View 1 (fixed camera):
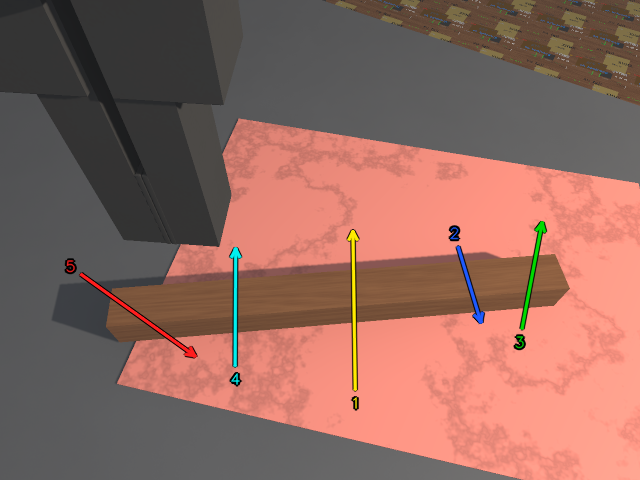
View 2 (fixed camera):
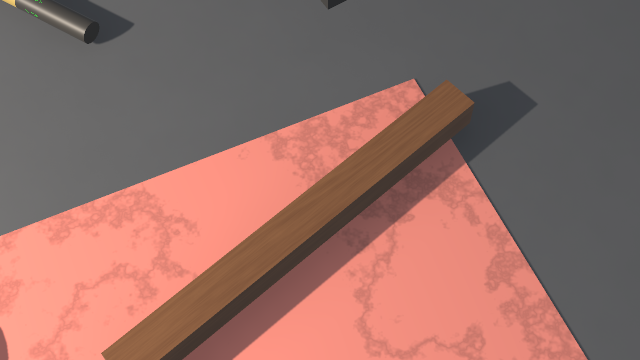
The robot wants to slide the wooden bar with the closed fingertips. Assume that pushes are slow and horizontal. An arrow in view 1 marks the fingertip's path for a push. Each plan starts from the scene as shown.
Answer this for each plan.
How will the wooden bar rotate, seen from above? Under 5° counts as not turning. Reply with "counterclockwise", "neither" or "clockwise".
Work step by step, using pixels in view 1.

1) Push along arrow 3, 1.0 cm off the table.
Center of mass: (341, 297)
Path: (522, 328) to (542, 222)
Looking along the push, its line passes 10.6 cm right of the center of mass.
Pushing on the right turns it counterclockwise.
Answer: counterclockwise

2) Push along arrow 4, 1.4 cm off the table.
Center of mass: (341, 297)
Path: (235, 365) to (235, 248)
Looking along the push, its line passes 6.4 cm left of the center of mass.
Pushing on the left turns it clockwise.
Answer: clockwise

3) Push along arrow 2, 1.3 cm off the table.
Center of mass: (341, 297)
Path: (458, 247) to (480, 321)
Looking along the push, its line passes 8.0 cm left of the center of mass.
Pushing on the left turns it clockwise.
Answer: clockwise
